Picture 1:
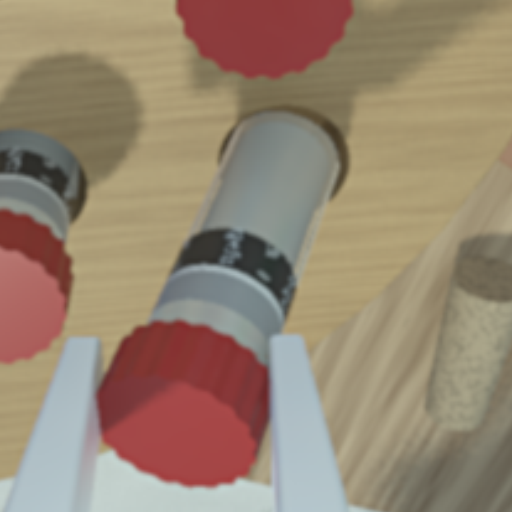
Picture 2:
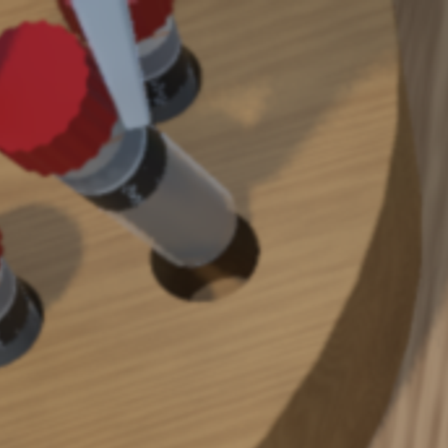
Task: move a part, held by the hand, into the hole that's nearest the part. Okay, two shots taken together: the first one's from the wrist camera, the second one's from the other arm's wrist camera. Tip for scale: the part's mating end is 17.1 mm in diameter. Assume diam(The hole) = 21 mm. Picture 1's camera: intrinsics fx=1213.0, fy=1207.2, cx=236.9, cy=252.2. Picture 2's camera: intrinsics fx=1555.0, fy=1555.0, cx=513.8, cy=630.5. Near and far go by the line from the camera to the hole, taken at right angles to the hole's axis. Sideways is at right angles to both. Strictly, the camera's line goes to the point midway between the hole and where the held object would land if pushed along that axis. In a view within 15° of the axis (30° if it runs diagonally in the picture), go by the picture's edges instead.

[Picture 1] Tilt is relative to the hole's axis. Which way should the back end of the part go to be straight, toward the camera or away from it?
Toward the camera, by 7°.

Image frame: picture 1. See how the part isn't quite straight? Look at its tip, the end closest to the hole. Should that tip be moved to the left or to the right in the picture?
Left

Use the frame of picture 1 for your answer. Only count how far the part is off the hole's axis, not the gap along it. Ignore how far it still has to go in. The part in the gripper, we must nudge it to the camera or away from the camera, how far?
Away from the camera, 4 mm.

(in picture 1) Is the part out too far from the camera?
No
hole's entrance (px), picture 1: [283, 163]
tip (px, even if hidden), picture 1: [285, 152]
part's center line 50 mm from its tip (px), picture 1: [189, 393]
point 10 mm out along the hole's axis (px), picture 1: [286, 197]
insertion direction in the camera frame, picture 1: [0.00, -0.58, 0.81]
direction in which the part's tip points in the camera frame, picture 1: [0.27, -0.67, 0.70]
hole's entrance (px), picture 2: [204, 254]
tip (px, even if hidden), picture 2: [197, 224]
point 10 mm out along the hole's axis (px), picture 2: [192, 223]
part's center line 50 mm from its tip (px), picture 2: [50, 105]
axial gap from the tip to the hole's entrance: 4 mm
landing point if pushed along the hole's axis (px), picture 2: [201, 235]
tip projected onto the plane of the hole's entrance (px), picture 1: [284, 140]
